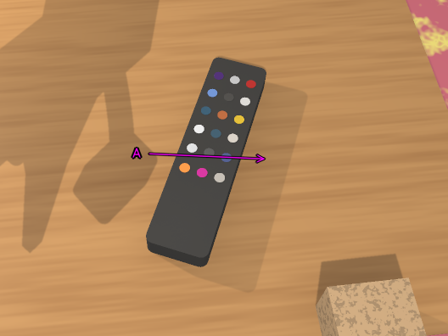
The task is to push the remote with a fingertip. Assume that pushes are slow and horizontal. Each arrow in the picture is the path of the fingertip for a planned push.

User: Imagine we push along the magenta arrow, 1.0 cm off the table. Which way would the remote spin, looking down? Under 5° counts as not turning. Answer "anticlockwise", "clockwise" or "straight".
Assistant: anticlockwise
